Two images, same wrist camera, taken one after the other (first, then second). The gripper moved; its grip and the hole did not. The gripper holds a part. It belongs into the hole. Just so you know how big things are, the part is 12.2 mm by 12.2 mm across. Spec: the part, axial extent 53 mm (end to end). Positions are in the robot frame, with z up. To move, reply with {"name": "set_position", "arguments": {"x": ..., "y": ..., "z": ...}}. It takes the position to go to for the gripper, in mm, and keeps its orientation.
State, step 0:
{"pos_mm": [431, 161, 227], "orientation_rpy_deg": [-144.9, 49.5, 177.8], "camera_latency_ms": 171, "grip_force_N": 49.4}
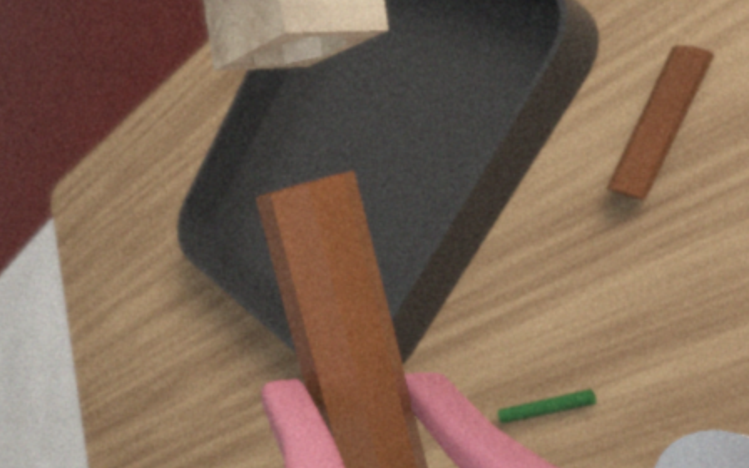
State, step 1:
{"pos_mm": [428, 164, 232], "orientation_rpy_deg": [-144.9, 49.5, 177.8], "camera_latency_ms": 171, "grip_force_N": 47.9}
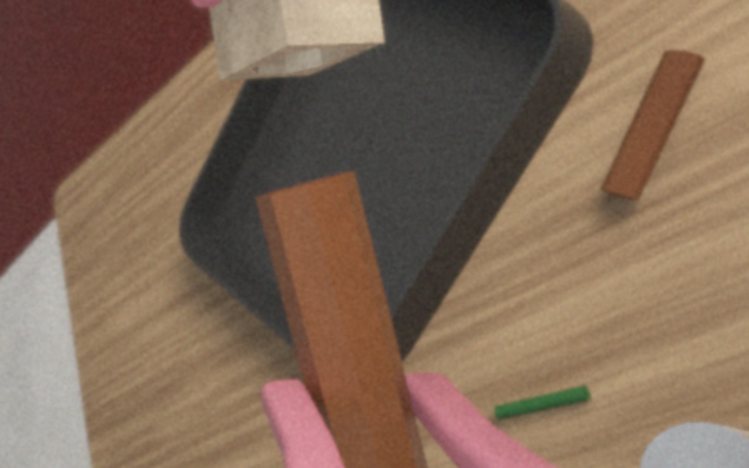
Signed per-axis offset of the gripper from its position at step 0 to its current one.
[-3, 3, 5]
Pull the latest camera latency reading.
171 ms
